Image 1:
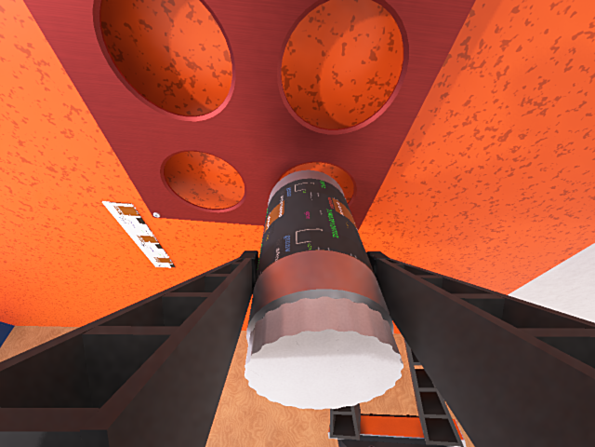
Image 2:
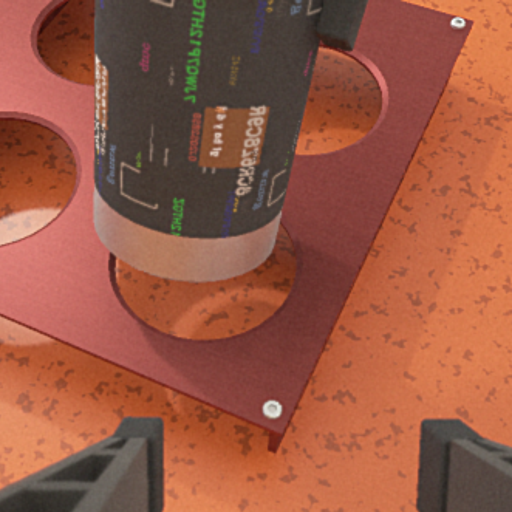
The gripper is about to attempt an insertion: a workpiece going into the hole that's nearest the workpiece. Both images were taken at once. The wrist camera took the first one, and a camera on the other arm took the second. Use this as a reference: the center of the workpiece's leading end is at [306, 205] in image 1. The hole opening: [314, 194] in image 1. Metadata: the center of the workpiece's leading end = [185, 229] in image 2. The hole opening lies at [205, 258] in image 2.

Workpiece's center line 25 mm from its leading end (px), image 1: [308, 223]
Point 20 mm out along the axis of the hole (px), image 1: [315, 214]
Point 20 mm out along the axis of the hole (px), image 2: [202, 219]
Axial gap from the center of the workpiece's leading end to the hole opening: 12 mm
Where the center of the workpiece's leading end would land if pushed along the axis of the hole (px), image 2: [187, 252]
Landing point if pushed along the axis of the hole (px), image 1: [306, 194]
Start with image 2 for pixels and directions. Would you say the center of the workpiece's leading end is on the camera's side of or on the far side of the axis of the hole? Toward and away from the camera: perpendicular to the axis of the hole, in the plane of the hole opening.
Far side
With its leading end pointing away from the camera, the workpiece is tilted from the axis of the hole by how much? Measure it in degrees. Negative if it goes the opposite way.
-17
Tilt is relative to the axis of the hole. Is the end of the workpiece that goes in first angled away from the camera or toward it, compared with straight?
toward
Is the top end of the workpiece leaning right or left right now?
Right
